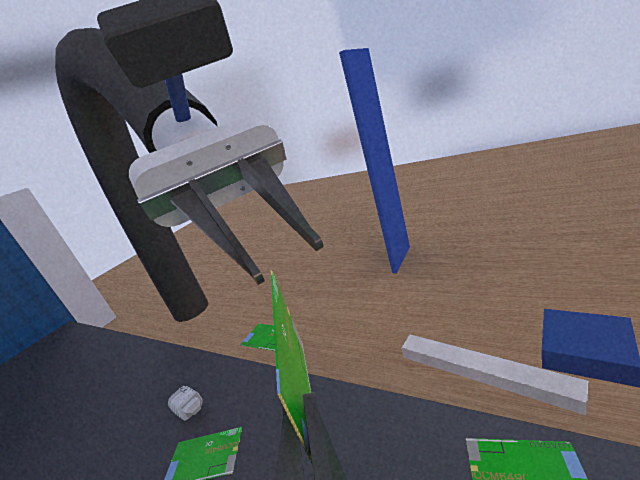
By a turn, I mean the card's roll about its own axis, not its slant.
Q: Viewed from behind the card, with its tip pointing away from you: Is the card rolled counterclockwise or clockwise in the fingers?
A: counterclockwise

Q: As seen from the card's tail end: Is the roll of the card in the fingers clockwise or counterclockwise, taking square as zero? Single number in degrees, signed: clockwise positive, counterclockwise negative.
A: -13
